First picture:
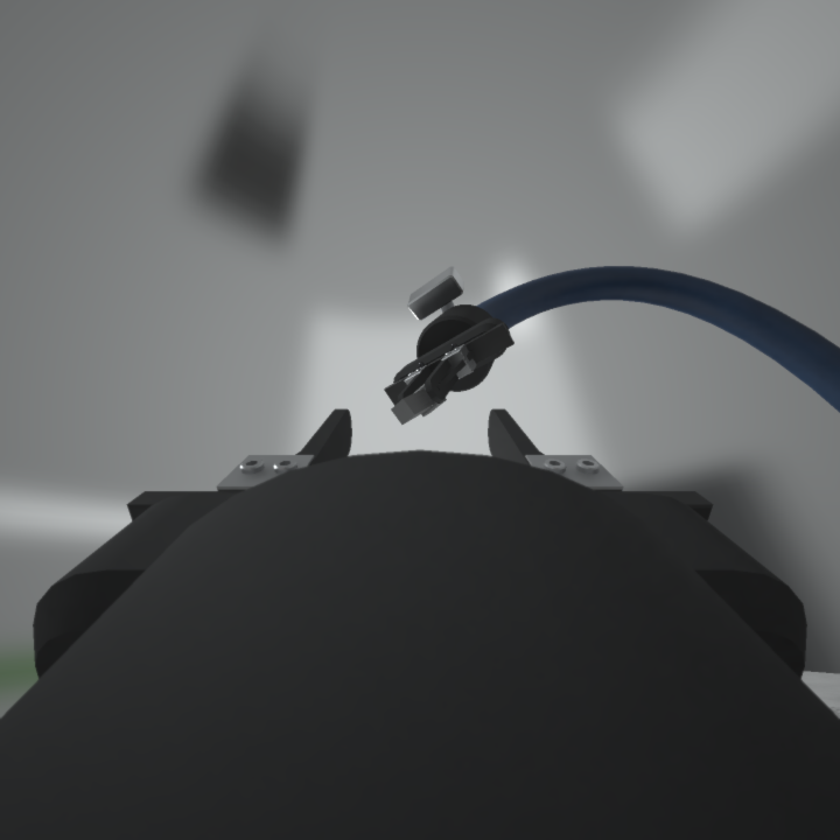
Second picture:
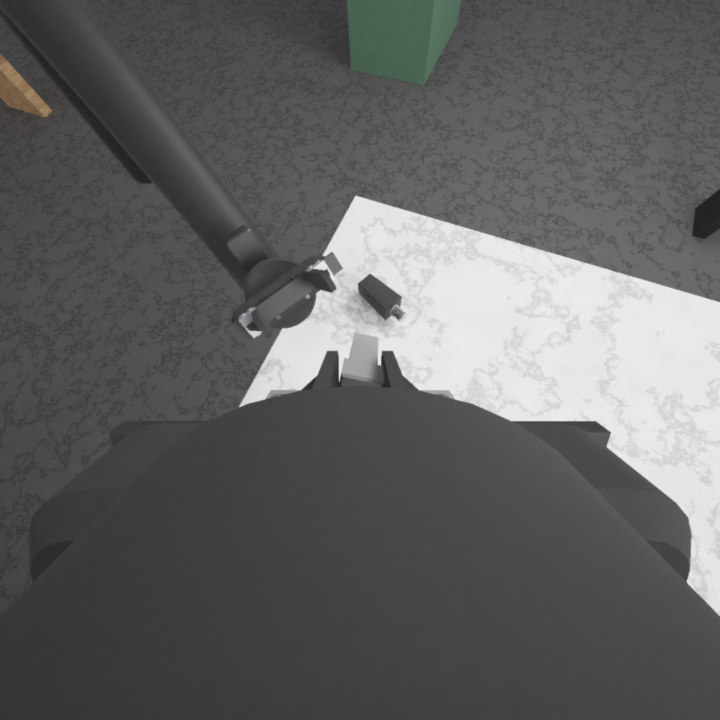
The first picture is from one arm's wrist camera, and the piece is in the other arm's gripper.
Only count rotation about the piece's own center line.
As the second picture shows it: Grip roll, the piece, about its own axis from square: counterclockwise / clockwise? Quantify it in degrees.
clockwise, 12°
